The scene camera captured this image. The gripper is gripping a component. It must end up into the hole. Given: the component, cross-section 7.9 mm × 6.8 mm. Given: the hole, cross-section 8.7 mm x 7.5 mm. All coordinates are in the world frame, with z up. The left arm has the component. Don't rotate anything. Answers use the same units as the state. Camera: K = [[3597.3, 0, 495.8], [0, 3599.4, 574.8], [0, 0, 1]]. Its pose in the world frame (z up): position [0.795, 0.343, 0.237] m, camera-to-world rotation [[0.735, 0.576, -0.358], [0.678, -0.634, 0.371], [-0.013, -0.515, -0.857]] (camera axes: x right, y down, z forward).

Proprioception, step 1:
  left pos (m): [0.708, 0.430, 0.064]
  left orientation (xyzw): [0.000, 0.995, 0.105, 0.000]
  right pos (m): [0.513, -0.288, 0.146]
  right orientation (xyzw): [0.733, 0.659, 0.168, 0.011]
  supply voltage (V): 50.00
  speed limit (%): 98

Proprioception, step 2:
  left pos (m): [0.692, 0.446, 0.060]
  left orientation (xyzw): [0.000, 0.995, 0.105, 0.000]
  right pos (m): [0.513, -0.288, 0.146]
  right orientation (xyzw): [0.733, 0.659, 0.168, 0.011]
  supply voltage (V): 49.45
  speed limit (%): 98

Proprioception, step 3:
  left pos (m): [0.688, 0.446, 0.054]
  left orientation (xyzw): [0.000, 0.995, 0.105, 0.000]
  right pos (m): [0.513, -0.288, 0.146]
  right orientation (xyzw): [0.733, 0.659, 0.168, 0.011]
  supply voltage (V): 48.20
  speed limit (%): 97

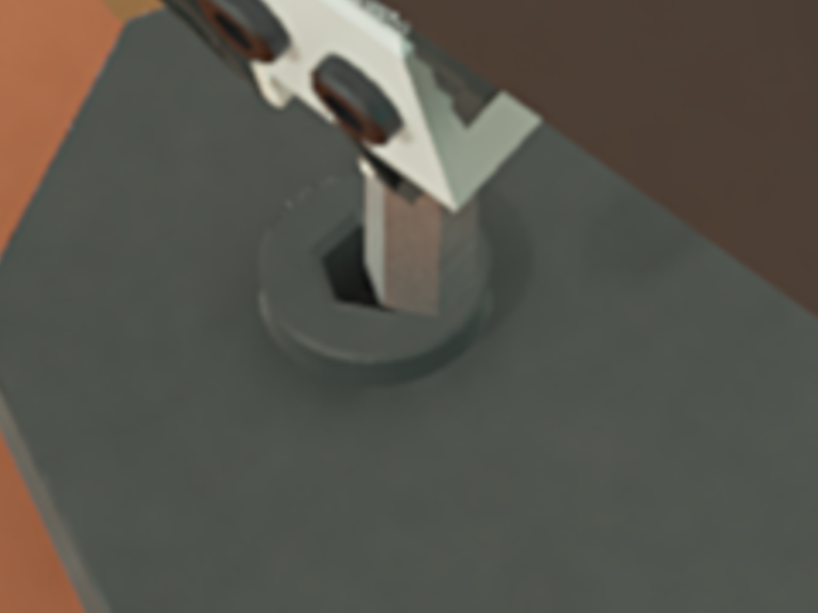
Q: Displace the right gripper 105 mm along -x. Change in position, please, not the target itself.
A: [-0.105, 0.000, 0.000]
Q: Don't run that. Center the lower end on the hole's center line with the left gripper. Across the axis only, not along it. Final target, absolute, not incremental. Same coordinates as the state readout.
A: [0.679, 0.450, 0.054]
